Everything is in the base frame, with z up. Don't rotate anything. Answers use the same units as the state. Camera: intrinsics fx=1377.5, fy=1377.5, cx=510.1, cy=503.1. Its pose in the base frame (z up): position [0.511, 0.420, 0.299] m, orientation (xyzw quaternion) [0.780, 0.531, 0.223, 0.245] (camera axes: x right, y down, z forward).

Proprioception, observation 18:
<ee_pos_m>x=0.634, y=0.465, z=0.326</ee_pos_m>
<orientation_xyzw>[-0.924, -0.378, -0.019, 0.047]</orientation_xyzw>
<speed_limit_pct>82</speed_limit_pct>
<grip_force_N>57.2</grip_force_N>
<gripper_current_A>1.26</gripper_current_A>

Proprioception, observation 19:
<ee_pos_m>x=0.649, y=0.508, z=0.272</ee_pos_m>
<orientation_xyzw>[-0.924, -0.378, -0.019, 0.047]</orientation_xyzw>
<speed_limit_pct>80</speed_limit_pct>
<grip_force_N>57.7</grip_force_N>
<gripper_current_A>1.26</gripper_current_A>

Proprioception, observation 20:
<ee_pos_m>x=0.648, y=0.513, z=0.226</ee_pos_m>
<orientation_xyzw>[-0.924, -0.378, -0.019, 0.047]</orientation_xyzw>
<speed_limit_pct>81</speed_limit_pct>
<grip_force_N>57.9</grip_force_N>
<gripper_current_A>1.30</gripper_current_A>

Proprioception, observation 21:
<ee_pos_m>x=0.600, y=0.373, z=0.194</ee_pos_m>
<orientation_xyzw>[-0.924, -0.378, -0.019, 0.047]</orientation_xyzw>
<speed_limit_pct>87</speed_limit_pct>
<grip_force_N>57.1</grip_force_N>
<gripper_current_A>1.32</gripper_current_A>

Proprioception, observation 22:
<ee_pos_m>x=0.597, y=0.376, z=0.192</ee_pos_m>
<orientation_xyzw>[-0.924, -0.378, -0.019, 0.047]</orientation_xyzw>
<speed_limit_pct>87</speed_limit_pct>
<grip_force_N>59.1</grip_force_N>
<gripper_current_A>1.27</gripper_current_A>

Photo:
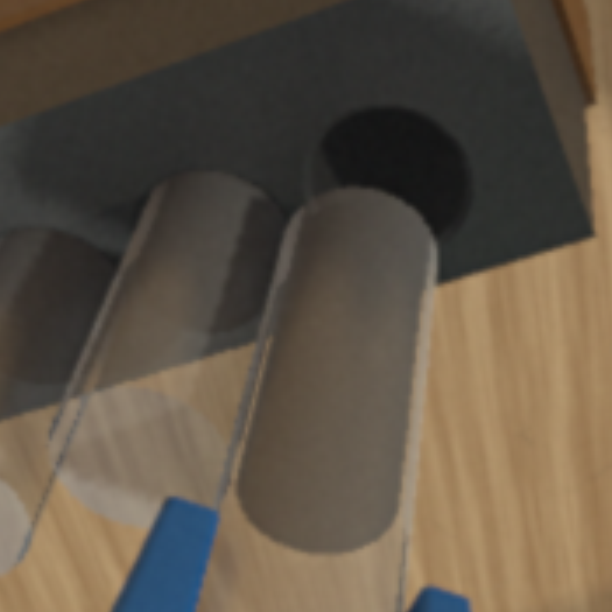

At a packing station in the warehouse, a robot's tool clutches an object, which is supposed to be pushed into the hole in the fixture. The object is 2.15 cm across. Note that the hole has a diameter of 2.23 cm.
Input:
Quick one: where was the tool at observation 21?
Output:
x=0.600, y=0.373, z=0.194
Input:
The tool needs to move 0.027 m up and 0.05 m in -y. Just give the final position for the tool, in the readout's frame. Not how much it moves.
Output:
x=0.597, y=0.326, z=0.219
